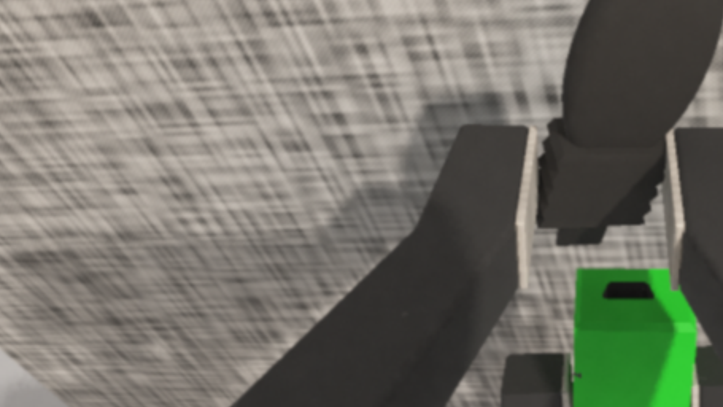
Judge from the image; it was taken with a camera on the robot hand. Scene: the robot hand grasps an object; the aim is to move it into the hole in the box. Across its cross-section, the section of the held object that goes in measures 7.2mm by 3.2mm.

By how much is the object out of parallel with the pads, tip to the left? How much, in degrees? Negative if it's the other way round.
13
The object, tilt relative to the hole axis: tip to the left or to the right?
Left
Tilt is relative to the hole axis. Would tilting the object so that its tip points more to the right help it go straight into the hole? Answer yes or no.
yes
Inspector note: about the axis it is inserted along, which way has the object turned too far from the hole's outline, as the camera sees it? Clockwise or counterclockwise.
counterclockwise
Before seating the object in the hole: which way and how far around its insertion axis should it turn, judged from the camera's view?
clockwise 16°
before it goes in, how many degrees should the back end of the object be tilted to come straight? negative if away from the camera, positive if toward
-12°
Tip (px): (576, 237)
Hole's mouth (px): (628, 290)
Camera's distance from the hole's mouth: 13.3 cm
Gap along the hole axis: 0.0097 m
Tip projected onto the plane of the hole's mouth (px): (576, 286)
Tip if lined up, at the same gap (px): (630, 240)
